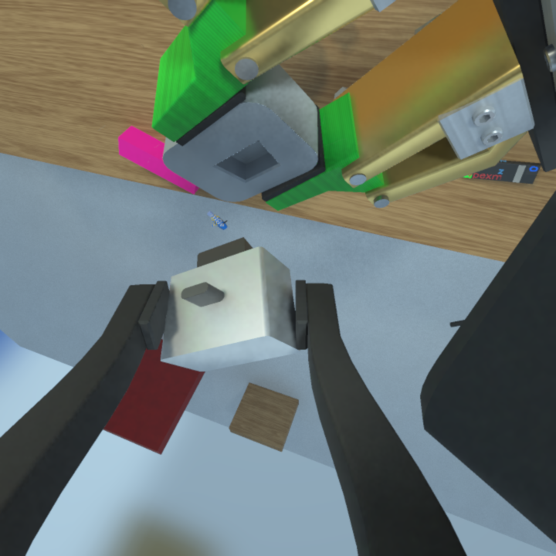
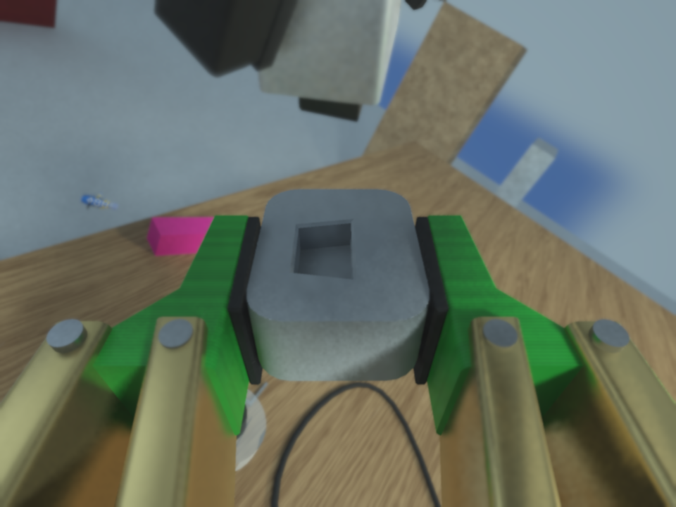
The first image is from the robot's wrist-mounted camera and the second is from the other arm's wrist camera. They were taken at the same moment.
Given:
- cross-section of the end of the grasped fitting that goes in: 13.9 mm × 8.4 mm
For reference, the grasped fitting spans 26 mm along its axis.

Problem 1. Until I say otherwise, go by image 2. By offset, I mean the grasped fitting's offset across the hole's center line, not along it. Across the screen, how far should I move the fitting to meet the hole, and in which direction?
2.4 mm to the left
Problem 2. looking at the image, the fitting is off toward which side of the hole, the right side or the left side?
the right side
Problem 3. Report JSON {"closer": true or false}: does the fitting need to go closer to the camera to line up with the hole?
{"closer": true}
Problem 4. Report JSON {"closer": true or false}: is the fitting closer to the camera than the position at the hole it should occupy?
{"closer": false}
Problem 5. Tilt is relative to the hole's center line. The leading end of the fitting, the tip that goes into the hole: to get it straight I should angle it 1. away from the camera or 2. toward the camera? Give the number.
2
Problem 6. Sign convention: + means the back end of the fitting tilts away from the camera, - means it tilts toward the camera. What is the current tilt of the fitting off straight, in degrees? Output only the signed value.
-7
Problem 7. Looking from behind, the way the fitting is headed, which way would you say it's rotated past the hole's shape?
Clockwise.
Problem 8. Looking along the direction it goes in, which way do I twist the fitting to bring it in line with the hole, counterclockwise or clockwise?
Twist it 10° counterclockwise.
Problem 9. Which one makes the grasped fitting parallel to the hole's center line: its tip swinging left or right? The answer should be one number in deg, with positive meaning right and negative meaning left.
1
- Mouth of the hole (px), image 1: (249, 164)
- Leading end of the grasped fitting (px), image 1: (230, 252)
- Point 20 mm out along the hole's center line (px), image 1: (245, 229)
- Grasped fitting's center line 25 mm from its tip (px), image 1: (230, 350)
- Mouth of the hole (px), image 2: (324, 246)
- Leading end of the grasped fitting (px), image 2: (336, 95)
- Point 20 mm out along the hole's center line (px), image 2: (321, 144)
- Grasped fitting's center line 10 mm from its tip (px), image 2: (338, 20)
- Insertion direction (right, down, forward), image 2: [0.00, 0.76, 0.65]
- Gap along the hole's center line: 26.6 mm
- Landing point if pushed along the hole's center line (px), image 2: (336, 238)
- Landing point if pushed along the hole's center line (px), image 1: (237, 163)
